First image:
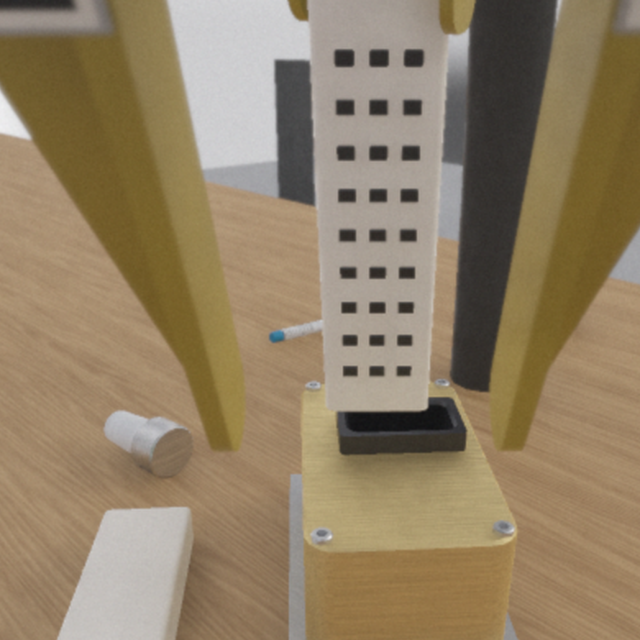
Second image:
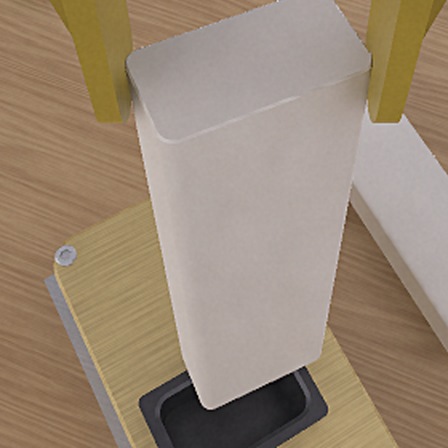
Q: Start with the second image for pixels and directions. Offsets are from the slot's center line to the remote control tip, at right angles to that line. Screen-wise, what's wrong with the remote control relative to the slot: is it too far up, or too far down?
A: It's too far up on the screen.
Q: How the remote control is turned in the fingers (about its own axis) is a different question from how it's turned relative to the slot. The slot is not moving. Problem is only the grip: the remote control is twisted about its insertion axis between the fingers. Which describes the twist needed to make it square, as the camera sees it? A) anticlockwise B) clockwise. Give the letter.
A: B
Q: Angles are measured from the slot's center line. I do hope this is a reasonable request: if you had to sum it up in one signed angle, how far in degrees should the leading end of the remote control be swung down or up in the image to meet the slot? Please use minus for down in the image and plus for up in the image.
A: +10°
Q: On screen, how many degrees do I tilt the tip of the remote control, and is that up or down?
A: 10°, up
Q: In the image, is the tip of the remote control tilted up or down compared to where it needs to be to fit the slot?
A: down
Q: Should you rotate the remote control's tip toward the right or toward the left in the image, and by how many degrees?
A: Toward the left, 3°
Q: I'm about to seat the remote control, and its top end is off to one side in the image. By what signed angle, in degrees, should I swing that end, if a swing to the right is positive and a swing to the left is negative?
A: 3°
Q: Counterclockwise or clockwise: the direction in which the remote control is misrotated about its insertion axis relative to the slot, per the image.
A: clockwise
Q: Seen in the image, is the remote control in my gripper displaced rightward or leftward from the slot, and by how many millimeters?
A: Rightward, 4 mm
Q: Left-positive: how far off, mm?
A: -4 mm
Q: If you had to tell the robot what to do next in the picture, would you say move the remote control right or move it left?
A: I'd say move it left.
